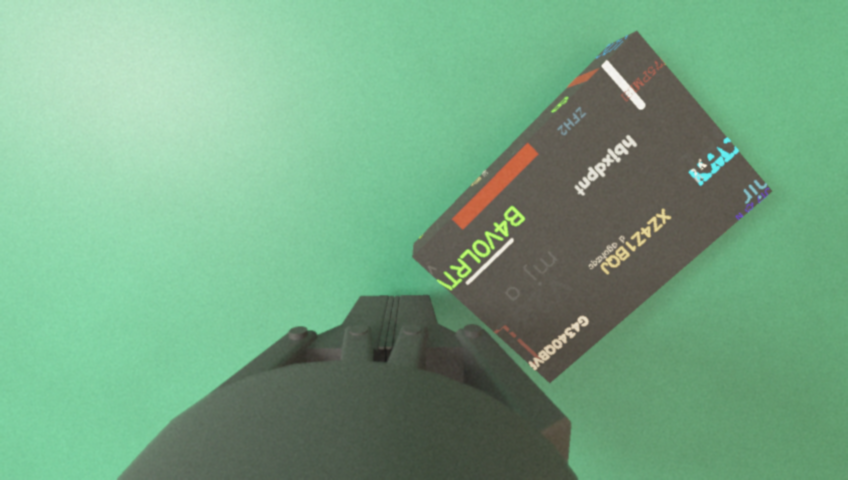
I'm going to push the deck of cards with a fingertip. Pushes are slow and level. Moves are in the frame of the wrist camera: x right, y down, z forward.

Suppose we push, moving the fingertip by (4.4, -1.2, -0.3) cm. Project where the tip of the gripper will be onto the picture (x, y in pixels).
(531, 290)

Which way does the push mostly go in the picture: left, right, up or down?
right

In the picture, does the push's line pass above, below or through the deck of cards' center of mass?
Below it

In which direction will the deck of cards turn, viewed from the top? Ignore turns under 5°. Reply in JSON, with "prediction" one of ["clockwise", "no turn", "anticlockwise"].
{"prediction": "anticlockwise"}

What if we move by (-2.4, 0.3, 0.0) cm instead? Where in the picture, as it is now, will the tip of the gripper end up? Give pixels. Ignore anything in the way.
(324, 335)

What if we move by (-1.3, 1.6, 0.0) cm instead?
(355, 374)

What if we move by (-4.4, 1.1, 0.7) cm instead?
(269, 353)
